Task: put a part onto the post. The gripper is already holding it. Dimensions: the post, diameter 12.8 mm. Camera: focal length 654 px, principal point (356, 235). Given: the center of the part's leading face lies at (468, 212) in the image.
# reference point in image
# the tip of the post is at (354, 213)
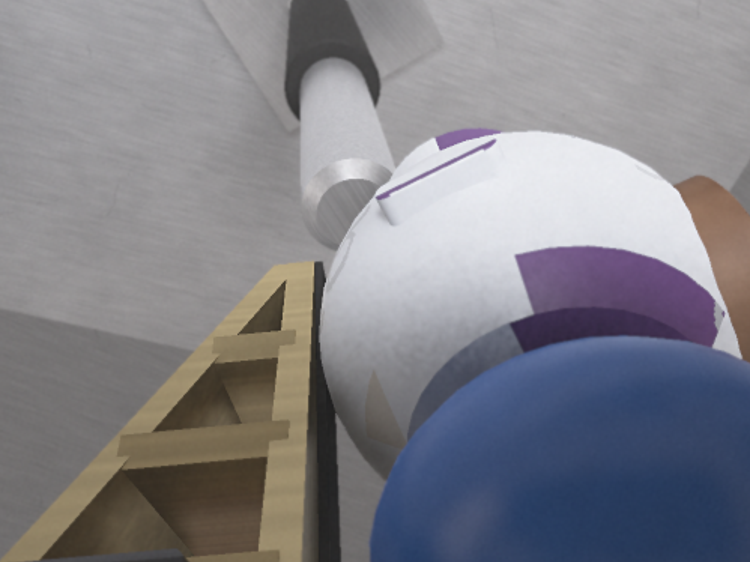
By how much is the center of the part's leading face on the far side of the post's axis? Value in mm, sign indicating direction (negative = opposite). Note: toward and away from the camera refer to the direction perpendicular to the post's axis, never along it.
-2

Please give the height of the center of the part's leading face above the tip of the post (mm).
12 mm

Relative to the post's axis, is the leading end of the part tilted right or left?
Right

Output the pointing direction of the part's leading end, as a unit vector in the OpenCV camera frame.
[-0.02, -0.45, 0.89]

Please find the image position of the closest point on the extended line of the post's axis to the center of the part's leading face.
(363, 263)

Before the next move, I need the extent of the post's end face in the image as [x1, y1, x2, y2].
[316, 178, 392, 247]

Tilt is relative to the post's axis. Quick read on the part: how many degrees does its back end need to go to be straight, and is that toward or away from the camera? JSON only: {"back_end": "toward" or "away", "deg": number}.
{"back_end": "away", "deg": 2}

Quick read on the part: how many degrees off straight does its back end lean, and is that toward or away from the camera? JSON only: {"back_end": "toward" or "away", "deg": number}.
{"back_end": "toward", "deg": 2}

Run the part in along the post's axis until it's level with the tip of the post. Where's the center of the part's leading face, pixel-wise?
(445, 168)

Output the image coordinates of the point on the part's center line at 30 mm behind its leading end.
(555, 421)

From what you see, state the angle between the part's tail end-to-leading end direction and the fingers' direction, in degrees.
20°

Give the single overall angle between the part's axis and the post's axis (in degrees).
3°
